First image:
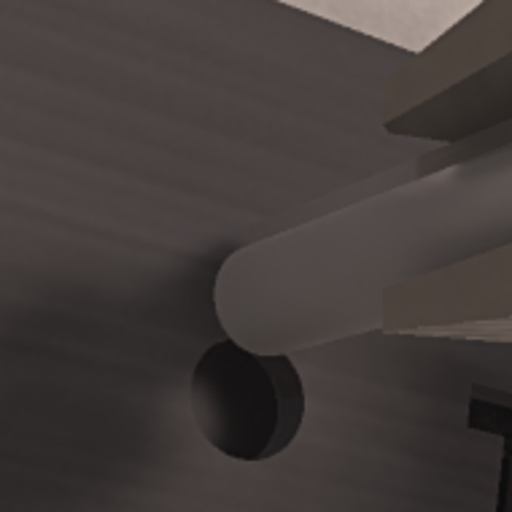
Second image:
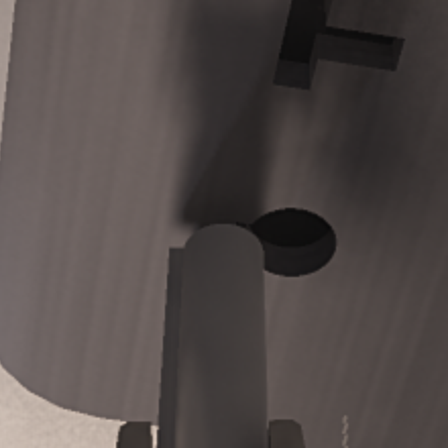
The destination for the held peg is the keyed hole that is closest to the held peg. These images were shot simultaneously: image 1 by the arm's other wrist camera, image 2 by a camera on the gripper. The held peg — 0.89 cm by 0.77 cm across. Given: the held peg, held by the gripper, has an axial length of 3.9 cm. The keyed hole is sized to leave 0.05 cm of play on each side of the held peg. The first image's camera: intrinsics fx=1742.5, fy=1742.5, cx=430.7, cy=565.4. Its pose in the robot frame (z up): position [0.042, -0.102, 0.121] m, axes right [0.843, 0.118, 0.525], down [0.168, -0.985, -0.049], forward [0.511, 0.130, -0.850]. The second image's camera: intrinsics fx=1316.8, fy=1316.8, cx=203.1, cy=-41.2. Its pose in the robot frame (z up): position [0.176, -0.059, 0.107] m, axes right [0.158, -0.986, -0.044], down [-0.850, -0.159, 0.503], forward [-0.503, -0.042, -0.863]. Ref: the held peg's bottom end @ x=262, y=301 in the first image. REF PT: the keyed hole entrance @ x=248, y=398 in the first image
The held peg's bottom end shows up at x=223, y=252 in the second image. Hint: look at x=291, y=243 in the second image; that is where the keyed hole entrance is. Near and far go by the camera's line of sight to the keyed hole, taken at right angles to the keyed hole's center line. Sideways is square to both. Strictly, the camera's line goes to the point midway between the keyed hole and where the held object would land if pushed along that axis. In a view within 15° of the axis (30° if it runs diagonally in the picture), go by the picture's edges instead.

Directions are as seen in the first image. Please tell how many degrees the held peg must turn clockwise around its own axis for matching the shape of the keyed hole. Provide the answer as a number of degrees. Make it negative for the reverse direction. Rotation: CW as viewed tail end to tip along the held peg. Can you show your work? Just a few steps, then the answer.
Across its tip, its midline runs from x=261, y=236 to x=263, y=365
Matched to the keyed hole, that would run from x=271, y=238 to x=253, y=364
So it's rolled about 10° counterclockwise
Answer: 10
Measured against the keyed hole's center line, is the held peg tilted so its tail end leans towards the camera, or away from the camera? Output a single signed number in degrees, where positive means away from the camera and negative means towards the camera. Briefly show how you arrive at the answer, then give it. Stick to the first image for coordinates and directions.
If it were straight, the held peg would be seen about 28° from end-on
It's seen about 29° from end-on
Its tail end leans 29 - 28 = 1° away from the camera, so its tip points towards the camera
Answer: 1
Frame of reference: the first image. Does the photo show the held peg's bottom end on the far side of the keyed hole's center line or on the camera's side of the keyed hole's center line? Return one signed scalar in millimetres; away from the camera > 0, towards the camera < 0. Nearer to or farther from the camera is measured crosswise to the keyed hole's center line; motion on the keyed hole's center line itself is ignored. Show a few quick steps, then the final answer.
The first image: tip at x=262, y=301, keyed hole at x=248, y=398
The second image: tip at x=223, y=252, keyed hole at x=291, y=243
Let g be the gap along the axis, d the offset away from the first image's camera, and s the offset downward in the first image
s ≈ -5.9 mm
In the first image it looks 2.9 mm out along the axis: 0.45 g + 0.89 d + 0.05 s = 2.9
In the second image it looks 0.9 mm out along the axis: 0.67 g - 0.7 d - 0.24 s = 0.9
Solving: g = 2.0 mm, d = 2.6 mm
Answer: 2.6
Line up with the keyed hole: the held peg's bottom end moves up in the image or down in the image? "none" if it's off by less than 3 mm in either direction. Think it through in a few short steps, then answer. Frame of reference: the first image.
Tip at x=262, y=301, keyed hole at x=248, y=398
Gap along the axis ≈ 1.9 mm
Pushed straight in, it lands at x=250, y=305
Its miss has a component of 86.2 px up in the image
Scale that way ≈ 14.58 px/mm
Offset = 86.2 / 14.58 = 5.9 mm
Answer: Down
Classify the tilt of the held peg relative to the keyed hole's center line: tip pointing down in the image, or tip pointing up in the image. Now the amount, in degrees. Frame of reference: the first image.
Up, 2 degrees
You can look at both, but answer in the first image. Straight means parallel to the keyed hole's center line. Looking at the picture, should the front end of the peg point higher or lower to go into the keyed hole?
lower
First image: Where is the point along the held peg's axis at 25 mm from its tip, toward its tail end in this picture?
x=468, y=233
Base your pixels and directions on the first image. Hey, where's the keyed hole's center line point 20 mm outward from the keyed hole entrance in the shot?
x=394, y=354
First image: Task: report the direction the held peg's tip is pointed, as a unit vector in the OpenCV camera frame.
[-0.55, 0.03, 0.84]
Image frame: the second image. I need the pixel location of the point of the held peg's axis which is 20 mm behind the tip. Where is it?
x=221, y=419
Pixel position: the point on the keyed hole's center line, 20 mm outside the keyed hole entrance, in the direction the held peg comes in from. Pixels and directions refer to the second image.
x=294, y=409
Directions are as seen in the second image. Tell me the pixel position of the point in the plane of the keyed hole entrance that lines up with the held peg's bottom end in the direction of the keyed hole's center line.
x=223, y=239
